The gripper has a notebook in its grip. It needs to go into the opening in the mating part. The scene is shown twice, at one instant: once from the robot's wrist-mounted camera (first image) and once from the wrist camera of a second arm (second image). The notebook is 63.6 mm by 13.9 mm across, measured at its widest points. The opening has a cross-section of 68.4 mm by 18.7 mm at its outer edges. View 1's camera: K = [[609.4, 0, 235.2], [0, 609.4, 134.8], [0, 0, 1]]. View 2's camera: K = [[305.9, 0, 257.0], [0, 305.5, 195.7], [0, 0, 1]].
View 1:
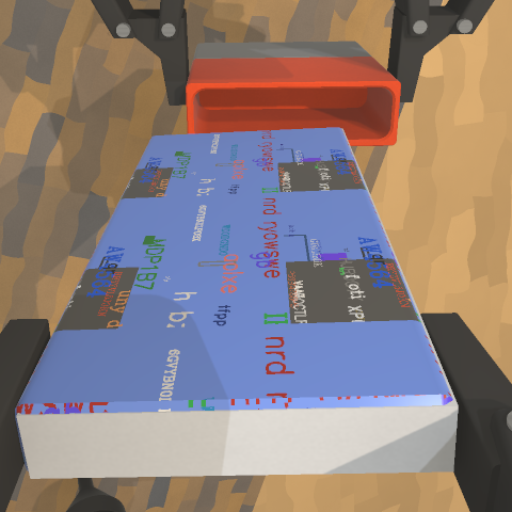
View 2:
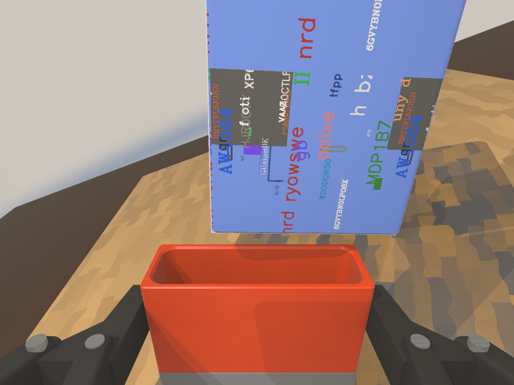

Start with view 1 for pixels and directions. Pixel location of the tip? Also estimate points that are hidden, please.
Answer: (246, 150)
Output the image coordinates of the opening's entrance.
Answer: (293, 115)
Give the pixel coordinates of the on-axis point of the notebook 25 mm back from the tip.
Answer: (245, 179)
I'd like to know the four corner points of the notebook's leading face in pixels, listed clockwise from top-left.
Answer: (151, 137), (341, 128), (341, 162), (155, 170)
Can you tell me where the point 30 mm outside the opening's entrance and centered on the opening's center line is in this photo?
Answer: (302, 145)
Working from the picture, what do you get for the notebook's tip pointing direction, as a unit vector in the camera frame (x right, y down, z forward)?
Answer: [0.03, -0.33, 0.94]
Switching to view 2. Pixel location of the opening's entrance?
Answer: (257, 263)
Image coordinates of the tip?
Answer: (303, 224)
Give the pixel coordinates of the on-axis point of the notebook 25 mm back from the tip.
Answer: (312, 156)
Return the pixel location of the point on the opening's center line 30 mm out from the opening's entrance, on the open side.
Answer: (257, 182)
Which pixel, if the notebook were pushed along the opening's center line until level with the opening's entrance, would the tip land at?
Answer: (301, 248)
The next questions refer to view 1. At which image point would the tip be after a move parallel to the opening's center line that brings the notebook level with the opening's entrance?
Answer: (246, 139)
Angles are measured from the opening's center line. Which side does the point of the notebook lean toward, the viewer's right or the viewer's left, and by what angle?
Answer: The viewer's right, 2°
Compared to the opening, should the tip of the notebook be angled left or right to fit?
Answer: Left.
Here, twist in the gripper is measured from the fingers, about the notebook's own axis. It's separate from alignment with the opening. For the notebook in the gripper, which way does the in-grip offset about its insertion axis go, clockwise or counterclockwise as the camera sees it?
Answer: counterclockwise
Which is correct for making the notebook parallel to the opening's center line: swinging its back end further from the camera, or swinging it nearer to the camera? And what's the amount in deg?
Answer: 1° further
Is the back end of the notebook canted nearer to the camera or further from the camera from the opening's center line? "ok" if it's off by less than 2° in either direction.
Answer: ok
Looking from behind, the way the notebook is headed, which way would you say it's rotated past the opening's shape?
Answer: Counterclockwise.
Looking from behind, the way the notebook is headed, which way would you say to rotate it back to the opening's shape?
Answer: Clockwise.
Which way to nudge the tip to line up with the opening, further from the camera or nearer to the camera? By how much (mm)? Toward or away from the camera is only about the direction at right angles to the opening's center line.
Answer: 5.4 mm nearer
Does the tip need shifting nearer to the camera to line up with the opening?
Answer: yes
